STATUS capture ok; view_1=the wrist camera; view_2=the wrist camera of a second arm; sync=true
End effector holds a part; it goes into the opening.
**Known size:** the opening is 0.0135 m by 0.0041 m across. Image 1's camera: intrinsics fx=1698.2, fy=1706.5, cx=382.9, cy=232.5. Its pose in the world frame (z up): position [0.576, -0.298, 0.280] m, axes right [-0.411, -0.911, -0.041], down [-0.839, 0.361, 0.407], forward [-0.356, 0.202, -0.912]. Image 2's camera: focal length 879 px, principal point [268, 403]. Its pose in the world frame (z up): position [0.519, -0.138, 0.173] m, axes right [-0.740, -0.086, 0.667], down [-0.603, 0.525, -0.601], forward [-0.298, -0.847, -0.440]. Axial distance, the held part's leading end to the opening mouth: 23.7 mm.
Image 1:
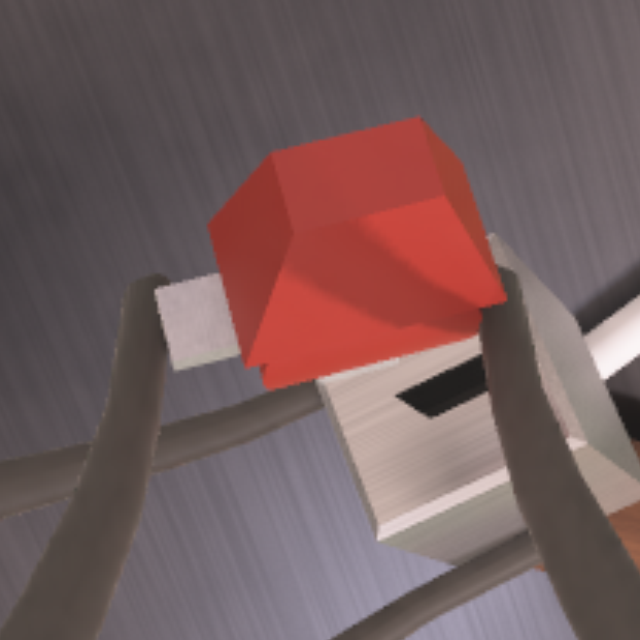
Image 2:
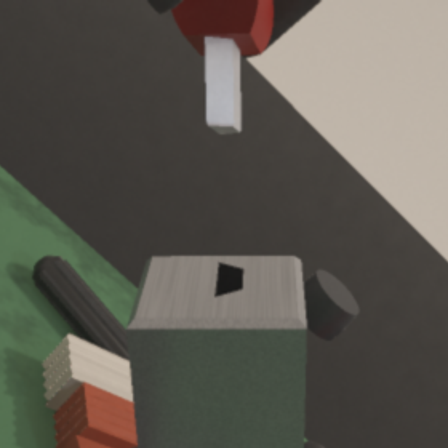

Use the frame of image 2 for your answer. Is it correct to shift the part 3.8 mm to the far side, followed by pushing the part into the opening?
Not yet. Swing the part's tail end 20.5 deg to the near side, pivoting on its leading end. Roll it 5.1 deg counterclockwise, as seen from its tail end. Then make that move, and guide it straight in.
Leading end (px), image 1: [354, 359]
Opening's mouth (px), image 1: [456, 386]
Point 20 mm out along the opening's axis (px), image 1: [401, 348]
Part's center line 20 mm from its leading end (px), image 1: [356, 278]
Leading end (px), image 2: [225, 129]
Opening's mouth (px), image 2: [229, 278]
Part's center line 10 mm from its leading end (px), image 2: [224, 52]
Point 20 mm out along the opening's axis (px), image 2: [226, 149]
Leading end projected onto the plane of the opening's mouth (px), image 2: [229, 289]
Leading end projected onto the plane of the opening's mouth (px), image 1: [425, 402]
